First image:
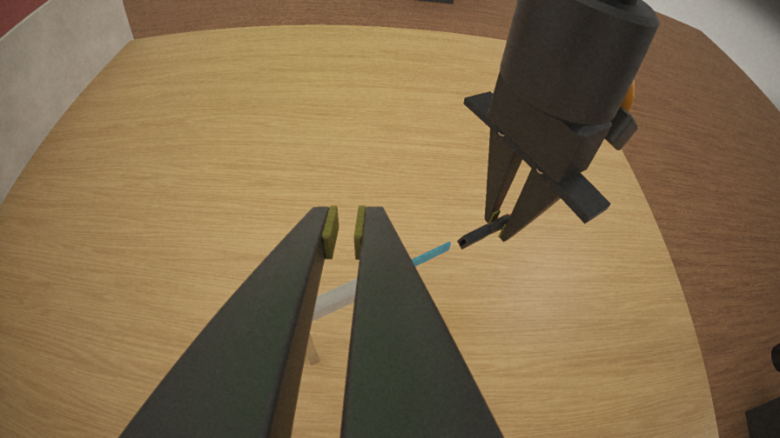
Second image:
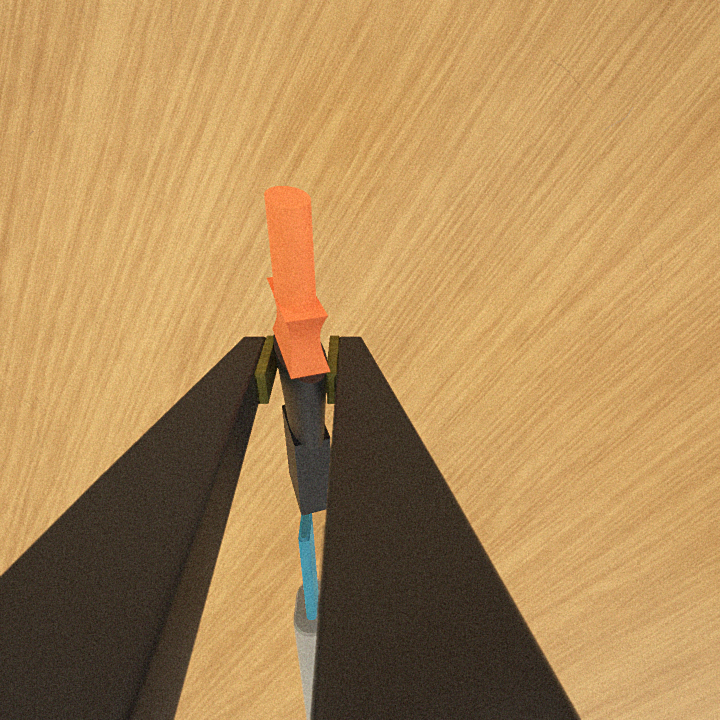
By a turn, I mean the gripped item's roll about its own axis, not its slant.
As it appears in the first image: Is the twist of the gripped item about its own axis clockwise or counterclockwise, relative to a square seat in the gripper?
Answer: Clockwise
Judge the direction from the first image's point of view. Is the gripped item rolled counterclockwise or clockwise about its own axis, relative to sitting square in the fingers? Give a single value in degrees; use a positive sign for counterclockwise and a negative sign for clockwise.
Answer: -18.5
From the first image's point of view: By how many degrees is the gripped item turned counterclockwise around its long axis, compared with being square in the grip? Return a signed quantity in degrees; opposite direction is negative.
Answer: -18.5
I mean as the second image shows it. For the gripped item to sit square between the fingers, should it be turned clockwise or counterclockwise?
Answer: Clockwise
